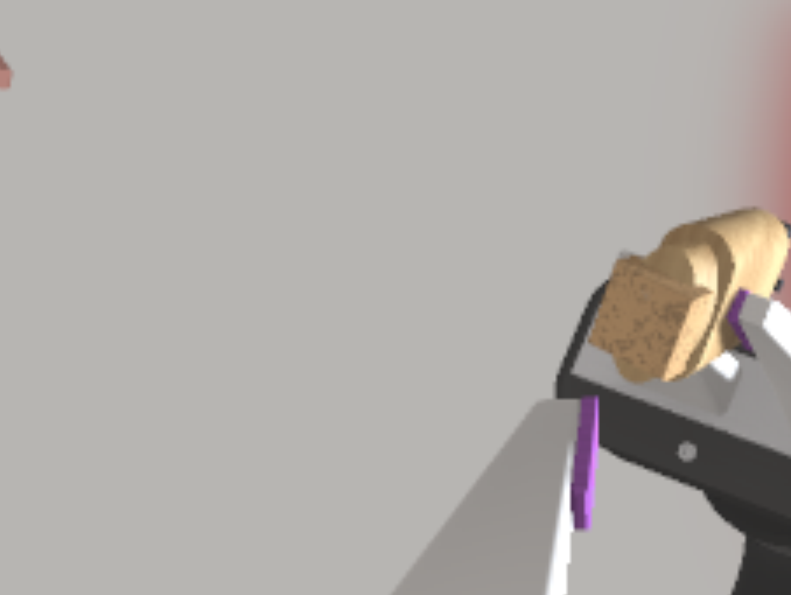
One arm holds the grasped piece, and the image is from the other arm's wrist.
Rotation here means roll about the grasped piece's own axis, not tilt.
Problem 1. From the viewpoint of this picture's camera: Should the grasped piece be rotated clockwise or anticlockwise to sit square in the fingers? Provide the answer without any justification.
anticlockwise
